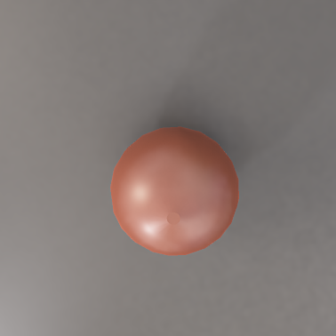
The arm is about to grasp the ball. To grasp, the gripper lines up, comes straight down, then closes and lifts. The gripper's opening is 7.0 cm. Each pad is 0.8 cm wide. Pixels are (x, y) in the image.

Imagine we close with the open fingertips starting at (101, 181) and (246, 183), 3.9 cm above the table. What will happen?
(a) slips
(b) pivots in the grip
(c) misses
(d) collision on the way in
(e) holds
e
